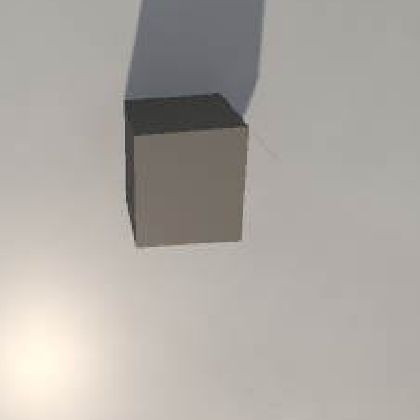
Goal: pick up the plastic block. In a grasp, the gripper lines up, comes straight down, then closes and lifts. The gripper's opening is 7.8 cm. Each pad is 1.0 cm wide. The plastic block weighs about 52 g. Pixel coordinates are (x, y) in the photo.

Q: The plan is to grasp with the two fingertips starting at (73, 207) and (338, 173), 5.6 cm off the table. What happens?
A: The fingers miss it, and close on air.
